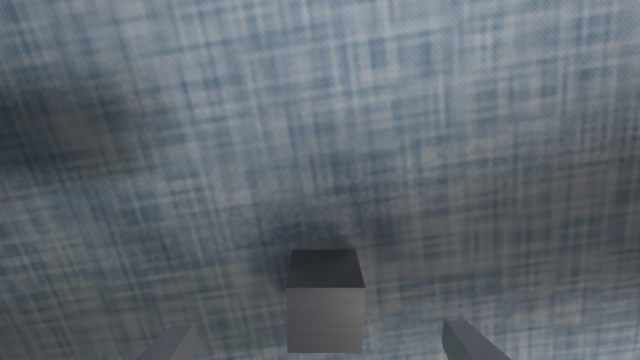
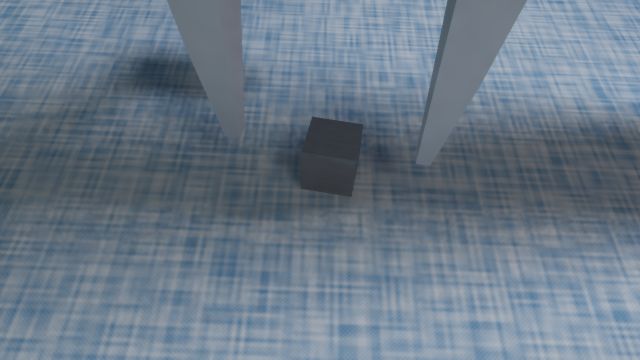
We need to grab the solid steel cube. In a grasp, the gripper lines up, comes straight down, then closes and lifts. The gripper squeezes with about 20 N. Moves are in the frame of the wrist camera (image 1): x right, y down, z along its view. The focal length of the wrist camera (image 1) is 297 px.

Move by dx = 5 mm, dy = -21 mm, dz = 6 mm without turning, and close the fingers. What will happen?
It's held firmly, and lifts cleanly.

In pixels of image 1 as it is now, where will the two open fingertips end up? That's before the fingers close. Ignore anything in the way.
(218, 266) and (450, 263)

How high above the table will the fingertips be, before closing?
13 mm
